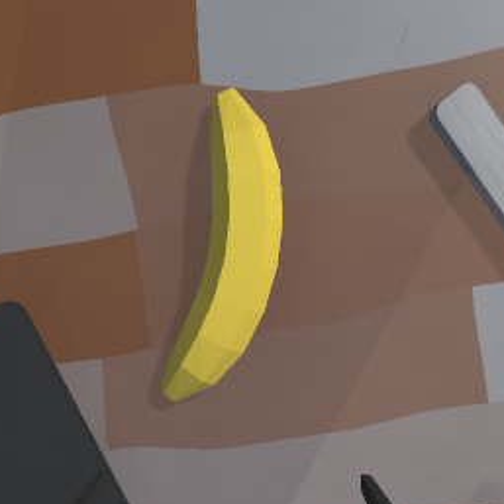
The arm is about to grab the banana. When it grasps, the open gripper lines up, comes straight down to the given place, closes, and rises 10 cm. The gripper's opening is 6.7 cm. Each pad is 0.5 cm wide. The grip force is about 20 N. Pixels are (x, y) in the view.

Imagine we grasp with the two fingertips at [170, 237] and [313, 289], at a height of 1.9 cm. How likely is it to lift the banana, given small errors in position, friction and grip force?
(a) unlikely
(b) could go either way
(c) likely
b
